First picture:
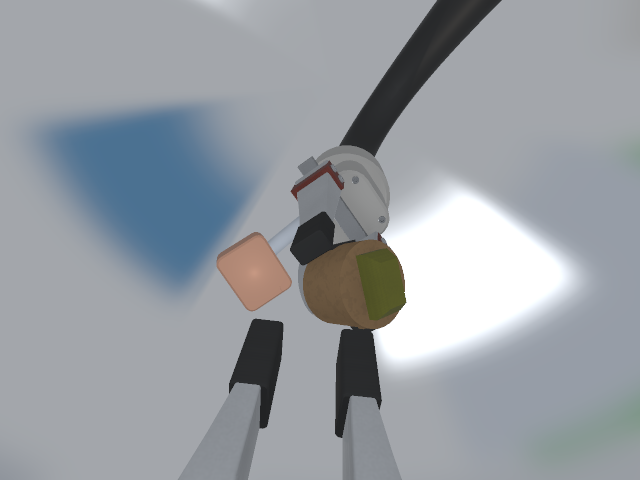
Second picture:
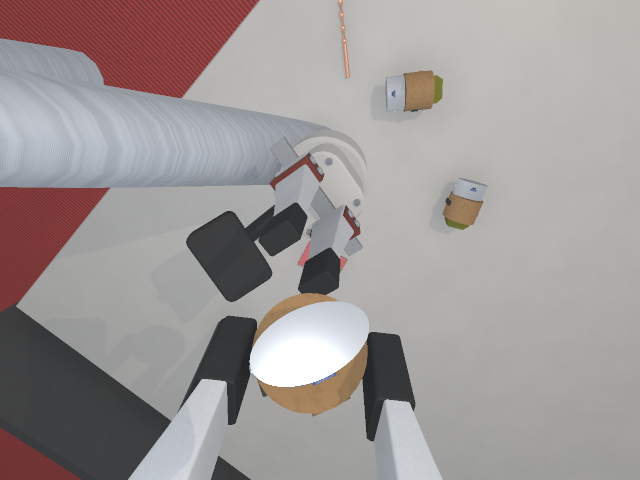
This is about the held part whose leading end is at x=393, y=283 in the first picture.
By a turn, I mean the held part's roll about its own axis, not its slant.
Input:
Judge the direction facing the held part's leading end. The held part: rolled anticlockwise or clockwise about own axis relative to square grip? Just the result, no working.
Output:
clockwise
